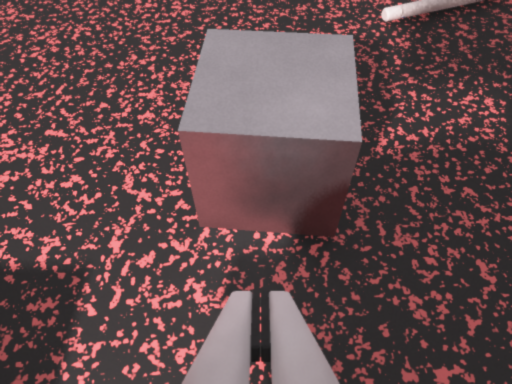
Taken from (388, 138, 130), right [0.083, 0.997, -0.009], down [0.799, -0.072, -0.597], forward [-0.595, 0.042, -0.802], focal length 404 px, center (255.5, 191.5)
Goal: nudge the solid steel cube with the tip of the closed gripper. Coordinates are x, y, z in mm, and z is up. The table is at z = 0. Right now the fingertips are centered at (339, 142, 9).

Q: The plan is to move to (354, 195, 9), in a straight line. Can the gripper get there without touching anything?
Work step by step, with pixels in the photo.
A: Path of the gripper's tip: (260, 296) to (441, 329)
Height above the table: 9 mm to 9 mm
Nothing is in the way.
Answer: Yes.

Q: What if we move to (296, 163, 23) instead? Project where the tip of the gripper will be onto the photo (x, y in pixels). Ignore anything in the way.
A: (308, 159)

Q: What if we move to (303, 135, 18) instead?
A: (229, 190)
